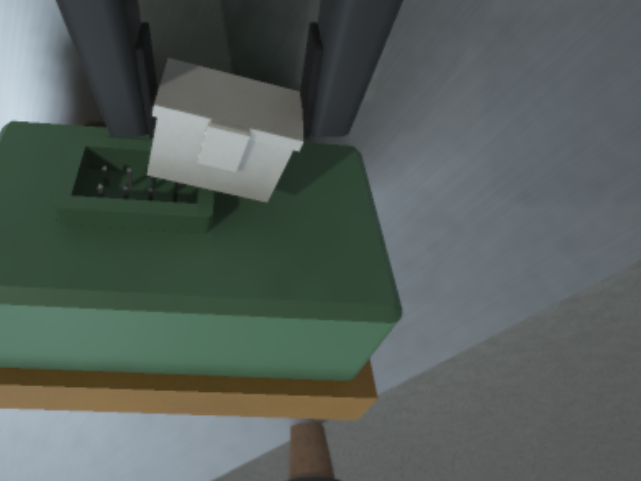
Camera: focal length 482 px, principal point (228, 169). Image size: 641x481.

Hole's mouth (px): (139, 173)
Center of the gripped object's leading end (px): (211, 165)
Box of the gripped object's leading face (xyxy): [146, 130, 268, 203]
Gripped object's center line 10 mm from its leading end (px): (225, 122)
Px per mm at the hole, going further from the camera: 4.4
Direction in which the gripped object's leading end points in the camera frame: [-0.24, 0.66, 0.71]
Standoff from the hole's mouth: 2.8 mm
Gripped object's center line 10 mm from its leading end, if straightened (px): (216, 120)

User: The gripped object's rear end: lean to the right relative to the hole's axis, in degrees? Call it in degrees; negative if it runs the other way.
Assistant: 8

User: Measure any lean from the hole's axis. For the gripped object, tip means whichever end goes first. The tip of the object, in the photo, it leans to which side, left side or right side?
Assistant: left

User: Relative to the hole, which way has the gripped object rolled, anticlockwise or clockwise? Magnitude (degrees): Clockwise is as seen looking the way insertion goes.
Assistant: Clockwise, 5°

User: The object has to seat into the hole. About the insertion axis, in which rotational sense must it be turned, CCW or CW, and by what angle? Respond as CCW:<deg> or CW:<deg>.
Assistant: CCW:5

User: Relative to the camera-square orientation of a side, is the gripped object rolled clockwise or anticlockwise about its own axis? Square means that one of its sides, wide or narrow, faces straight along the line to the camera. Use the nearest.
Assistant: Anticlockwise

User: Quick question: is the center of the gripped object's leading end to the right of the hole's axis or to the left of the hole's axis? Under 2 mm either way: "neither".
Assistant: Right

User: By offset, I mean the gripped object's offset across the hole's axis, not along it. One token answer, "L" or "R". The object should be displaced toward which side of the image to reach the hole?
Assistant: L

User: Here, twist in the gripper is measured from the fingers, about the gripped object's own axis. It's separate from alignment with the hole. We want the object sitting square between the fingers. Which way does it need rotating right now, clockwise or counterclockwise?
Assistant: It needs rotating counterclockwise, by 5°.

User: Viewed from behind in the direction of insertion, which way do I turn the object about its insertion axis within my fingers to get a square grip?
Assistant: Anticlockwise
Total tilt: 8°
